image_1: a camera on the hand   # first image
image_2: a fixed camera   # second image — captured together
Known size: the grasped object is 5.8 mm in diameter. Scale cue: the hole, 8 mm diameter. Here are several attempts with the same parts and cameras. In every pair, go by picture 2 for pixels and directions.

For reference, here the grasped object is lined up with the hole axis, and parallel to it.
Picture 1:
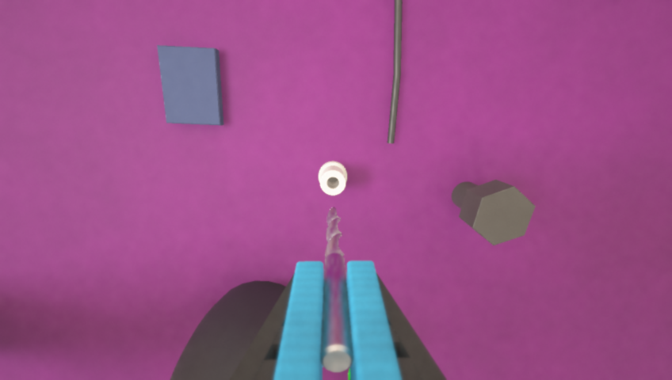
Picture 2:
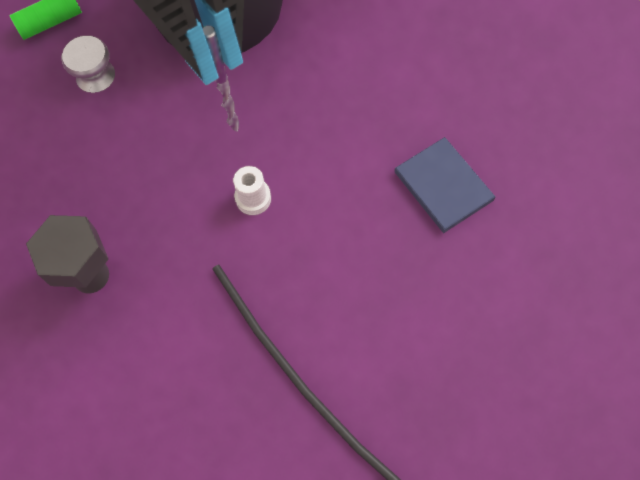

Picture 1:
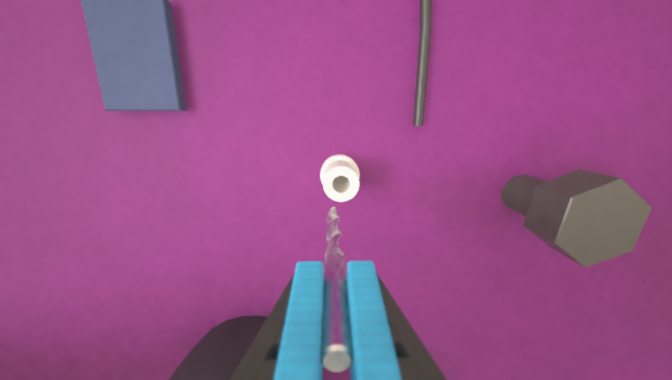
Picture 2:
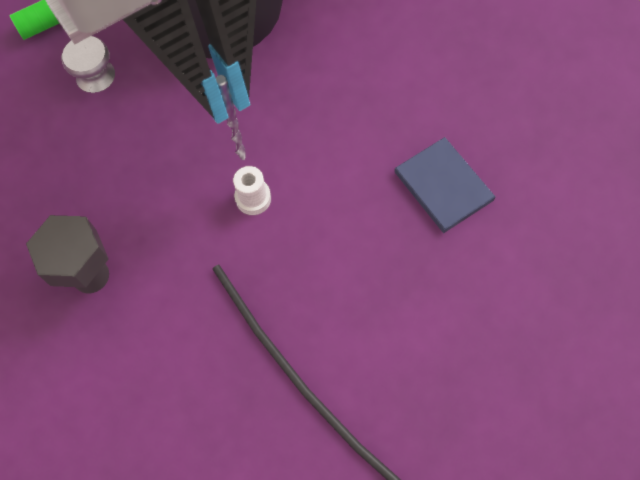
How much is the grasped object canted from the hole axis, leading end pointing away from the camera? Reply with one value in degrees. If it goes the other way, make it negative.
0
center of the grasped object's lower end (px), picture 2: [241, 156]
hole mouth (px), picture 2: [248, 179]
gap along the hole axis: 5.3 mm

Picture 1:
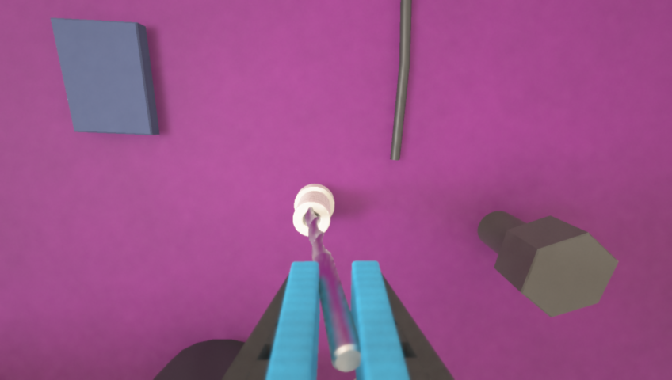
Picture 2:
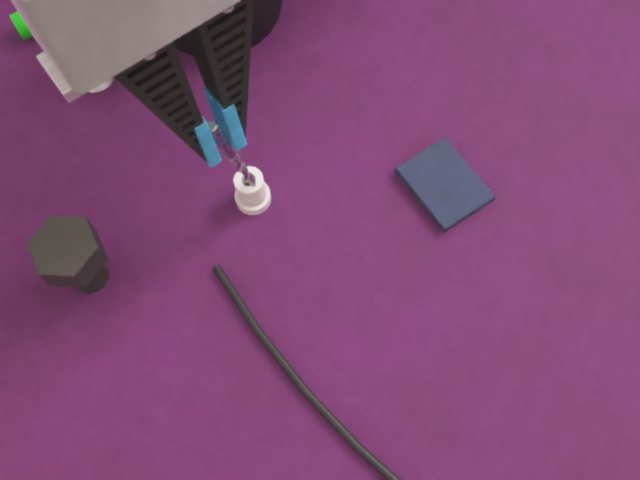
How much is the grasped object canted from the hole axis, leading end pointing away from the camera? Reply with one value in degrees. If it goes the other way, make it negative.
3
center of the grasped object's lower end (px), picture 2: [252, 183]
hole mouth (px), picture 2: [248, 179]
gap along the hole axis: 0.4 mm

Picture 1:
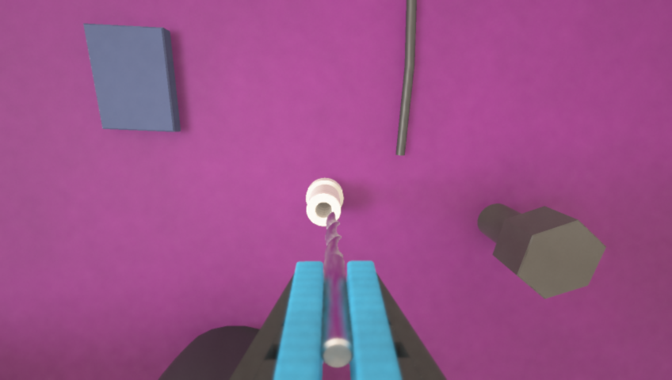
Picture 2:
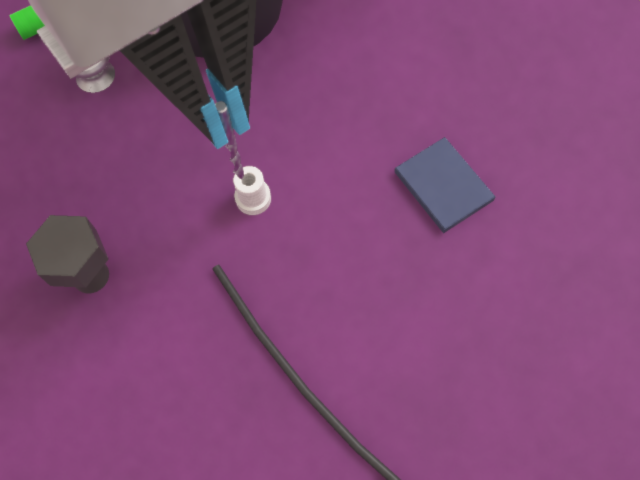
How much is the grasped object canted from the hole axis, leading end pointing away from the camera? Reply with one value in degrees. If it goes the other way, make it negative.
3
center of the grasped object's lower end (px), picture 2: [239, 175]
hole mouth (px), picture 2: [248, 179]
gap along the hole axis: 9.3 mm
